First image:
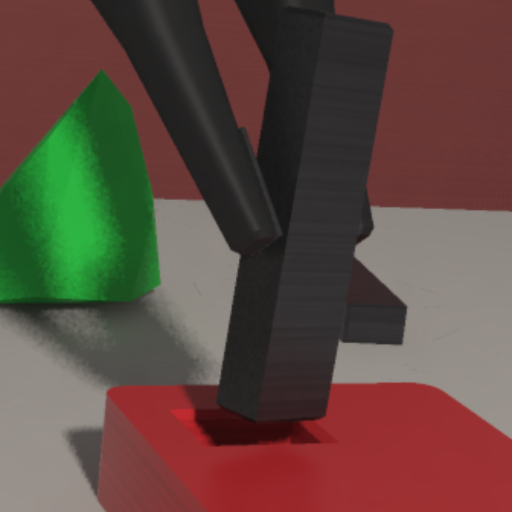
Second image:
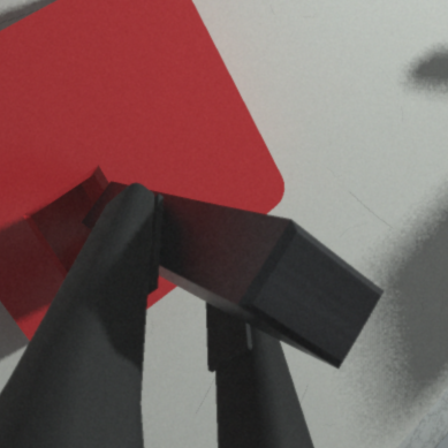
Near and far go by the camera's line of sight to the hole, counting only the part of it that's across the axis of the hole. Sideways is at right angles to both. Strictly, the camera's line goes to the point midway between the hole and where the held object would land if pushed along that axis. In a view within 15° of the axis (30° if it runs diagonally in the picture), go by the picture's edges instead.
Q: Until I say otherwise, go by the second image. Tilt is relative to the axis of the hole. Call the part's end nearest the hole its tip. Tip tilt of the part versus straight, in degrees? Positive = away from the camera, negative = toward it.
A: +5°
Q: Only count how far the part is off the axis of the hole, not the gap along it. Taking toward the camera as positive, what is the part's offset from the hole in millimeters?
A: -4 mm
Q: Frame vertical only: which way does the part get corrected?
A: Toward the bottom
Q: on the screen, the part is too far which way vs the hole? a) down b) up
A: b
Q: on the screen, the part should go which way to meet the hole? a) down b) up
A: a
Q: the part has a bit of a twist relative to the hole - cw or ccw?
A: ccw
